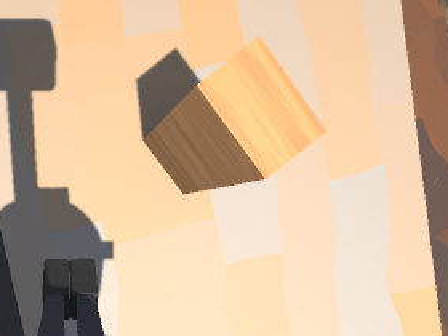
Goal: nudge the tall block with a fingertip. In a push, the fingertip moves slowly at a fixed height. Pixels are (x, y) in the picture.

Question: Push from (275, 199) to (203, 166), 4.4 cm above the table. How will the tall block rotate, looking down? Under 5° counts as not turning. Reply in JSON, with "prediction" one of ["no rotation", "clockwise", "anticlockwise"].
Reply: {"prediction": "clockwise"}
